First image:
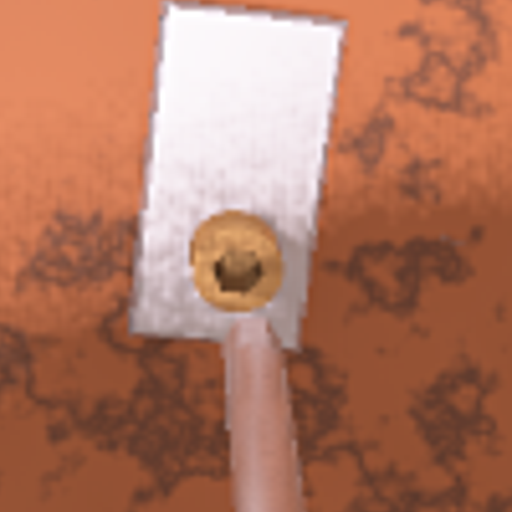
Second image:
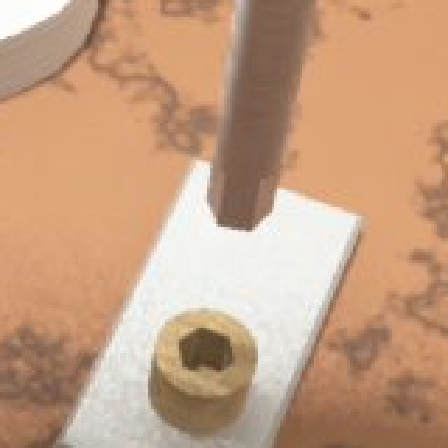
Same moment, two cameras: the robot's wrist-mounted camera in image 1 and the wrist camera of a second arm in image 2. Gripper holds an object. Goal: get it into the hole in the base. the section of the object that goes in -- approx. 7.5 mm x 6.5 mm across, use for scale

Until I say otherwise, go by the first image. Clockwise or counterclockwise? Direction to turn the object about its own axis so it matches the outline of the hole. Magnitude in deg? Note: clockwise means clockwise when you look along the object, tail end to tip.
clockwise, 9 degrees
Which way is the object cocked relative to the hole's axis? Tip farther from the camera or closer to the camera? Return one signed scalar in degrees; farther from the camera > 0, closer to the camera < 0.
-2
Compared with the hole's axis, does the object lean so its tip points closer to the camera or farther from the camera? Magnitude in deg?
closer, 2 degrees
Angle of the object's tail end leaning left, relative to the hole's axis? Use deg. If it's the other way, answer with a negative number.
2
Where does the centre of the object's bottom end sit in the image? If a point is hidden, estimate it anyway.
(251, 339)
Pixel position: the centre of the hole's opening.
(237, 271)
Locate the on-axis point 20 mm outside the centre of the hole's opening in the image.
(247, 315)
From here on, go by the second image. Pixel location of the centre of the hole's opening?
(206, 351)
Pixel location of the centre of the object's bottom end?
(238, 207)
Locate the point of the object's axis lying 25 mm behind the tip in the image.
(265, 57)
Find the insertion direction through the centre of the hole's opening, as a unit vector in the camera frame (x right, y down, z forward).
[-0.02, 0.46, 0.89]
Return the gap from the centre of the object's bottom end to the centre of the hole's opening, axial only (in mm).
30.1 mm
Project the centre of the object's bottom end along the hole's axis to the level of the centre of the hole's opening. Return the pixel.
(205, 350)
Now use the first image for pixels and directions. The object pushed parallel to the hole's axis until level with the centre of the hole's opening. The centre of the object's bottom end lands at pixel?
(237, 270)
